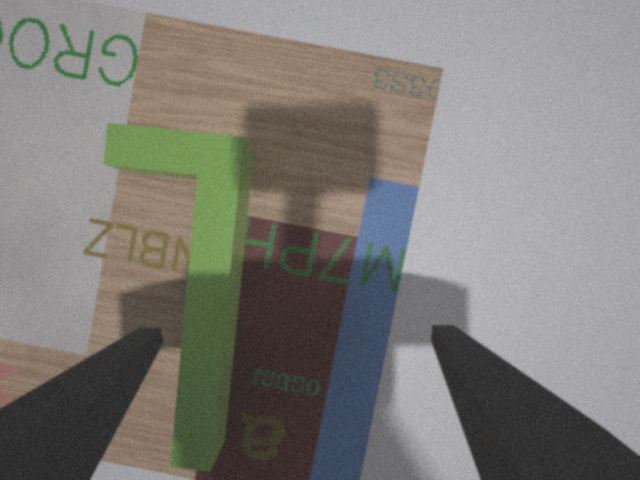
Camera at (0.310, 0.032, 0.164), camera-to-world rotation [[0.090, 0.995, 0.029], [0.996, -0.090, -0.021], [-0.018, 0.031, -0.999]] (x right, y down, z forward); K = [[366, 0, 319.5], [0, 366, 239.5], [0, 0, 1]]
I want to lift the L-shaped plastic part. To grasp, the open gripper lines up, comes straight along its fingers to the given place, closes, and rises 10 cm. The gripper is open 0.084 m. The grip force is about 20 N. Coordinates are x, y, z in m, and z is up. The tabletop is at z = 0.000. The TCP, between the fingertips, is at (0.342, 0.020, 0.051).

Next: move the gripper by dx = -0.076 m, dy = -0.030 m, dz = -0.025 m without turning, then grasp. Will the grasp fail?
Yes

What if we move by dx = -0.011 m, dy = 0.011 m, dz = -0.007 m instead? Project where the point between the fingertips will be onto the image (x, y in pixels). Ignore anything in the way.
(326, 290)

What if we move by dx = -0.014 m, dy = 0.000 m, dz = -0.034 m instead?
(299, 273)

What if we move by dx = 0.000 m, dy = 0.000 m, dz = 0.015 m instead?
(291, 348)
